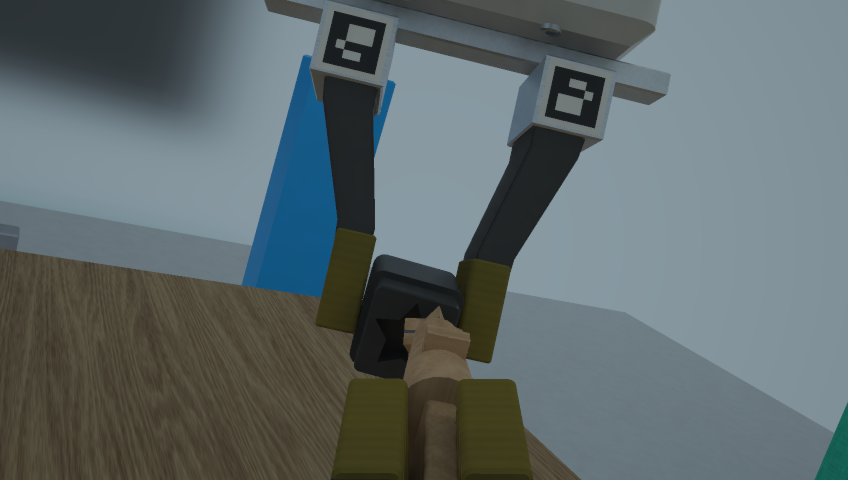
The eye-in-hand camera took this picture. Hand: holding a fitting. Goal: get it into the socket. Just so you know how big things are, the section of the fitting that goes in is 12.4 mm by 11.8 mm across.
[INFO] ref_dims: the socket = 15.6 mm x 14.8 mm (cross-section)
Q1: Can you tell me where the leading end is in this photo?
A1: (432, 331)
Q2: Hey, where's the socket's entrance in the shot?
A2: (406, 339)
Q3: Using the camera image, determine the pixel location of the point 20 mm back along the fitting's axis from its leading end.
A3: (432, 382)
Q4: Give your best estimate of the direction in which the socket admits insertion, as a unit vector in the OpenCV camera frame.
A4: [-0.03, -0.14, 0.99]
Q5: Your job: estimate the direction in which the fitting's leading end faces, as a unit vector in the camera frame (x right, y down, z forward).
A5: [0.01, -0.36, 0.93]
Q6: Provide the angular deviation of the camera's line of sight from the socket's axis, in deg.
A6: 15.5
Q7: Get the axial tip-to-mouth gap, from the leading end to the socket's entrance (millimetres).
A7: 4
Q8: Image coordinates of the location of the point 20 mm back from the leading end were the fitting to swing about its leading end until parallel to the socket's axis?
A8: (436, 360)
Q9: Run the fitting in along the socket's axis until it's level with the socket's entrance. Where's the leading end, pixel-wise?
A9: (431, 327)
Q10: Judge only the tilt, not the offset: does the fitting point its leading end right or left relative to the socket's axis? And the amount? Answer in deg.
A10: 3.4° right
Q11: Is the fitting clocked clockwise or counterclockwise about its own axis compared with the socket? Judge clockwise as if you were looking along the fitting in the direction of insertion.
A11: Counterclockwise
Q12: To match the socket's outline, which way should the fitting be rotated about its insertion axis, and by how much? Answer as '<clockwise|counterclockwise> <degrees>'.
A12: clockwise 3.2
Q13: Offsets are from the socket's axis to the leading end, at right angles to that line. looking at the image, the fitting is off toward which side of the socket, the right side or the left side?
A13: the right side
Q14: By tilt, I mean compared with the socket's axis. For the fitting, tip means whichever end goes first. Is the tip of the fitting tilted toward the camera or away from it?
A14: toward
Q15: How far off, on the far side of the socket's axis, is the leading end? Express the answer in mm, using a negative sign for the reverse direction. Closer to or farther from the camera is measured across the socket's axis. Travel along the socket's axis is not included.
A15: -2
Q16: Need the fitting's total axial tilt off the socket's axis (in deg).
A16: 13.2
